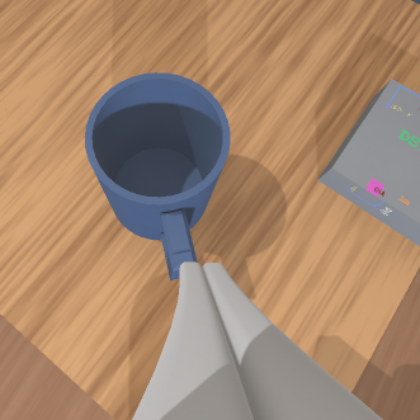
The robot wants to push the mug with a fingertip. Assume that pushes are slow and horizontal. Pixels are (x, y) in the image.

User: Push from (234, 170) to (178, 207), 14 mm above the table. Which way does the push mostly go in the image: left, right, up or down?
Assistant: left

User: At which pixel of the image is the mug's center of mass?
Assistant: (160, 181)

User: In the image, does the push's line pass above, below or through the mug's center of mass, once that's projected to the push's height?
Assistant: Below it

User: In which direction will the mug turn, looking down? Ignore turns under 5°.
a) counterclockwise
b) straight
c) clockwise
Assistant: c
